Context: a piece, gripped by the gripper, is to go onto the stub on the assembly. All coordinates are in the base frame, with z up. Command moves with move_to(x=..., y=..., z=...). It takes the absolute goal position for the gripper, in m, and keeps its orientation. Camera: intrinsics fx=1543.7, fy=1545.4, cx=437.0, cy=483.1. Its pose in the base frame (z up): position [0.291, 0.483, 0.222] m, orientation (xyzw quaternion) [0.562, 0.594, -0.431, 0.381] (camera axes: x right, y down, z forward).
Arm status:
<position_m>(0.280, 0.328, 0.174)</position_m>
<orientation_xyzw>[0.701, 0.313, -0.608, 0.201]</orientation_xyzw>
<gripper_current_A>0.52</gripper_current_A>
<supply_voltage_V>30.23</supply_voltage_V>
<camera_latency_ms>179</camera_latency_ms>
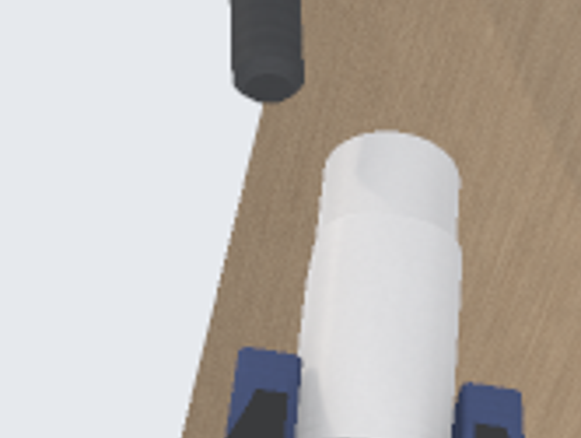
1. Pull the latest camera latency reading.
179 ms

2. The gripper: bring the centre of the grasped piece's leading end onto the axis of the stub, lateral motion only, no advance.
move_to(x=0.277, y=0.336, z=0.191)
